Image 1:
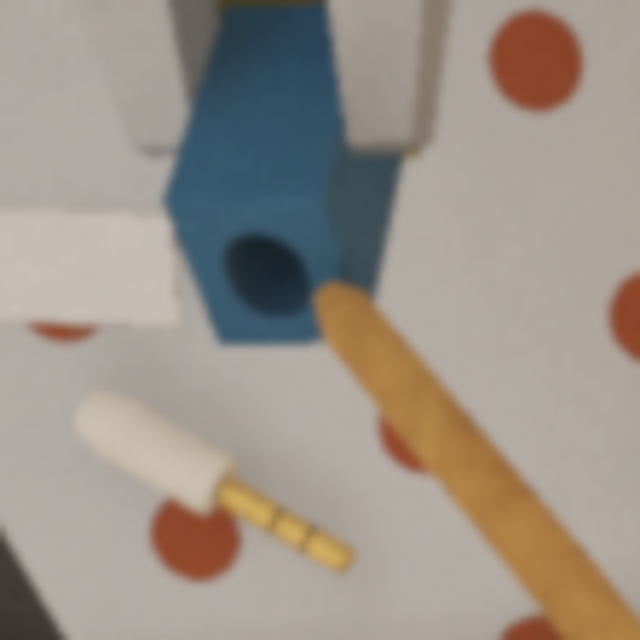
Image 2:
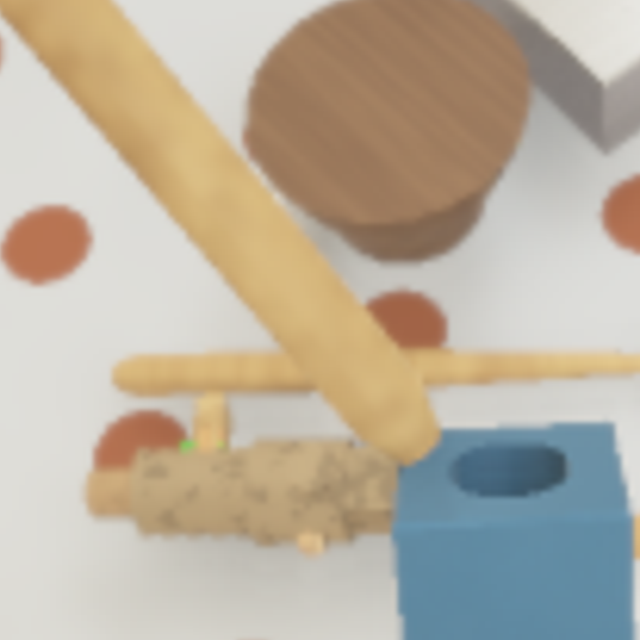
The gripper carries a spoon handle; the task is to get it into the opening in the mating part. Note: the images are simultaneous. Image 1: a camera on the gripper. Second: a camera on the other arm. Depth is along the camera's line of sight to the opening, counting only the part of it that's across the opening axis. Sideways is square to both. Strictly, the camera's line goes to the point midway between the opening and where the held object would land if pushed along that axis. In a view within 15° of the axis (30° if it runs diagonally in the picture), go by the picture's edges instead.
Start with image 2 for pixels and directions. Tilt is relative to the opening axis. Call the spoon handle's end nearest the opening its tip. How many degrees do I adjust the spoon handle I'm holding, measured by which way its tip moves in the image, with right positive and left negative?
-34°

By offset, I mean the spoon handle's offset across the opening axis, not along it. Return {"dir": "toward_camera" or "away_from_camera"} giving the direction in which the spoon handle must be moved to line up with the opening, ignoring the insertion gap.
{"dir": "toward_camera"}

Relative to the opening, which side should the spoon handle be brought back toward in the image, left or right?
Right
